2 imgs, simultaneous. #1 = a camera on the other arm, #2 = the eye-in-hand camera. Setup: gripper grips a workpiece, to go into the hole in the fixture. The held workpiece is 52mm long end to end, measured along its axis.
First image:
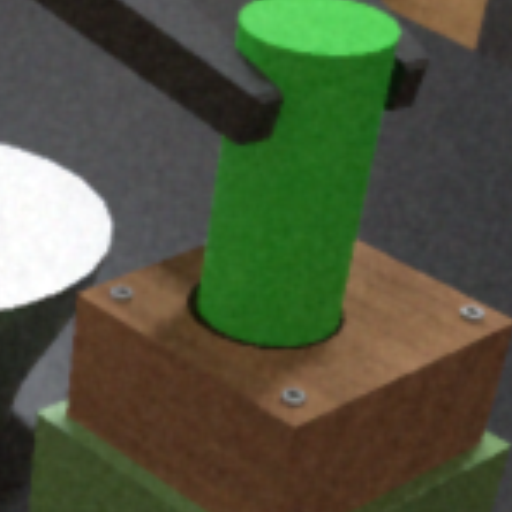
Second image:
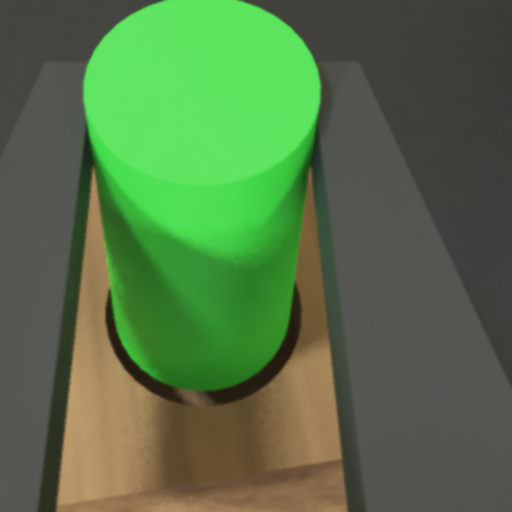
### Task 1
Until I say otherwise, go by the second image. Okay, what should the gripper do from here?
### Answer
It's lined up and straight, so push it straight in.
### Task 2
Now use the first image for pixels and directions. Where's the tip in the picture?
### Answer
(268, 308)
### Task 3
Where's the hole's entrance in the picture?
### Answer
(265, 308)
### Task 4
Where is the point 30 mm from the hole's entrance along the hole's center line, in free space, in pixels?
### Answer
(293, 150)
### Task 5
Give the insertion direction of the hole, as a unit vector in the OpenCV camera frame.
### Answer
[-0.03, 0.78, 0.62]
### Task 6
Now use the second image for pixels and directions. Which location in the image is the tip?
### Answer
(201, 304)
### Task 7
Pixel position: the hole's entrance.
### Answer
(203, 308)
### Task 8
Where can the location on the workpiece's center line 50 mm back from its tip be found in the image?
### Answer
(201, 93)
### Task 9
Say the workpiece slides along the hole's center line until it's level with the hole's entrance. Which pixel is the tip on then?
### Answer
(201, 304)
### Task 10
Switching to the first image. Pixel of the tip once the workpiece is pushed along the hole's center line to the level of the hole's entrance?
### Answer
(268, 309)
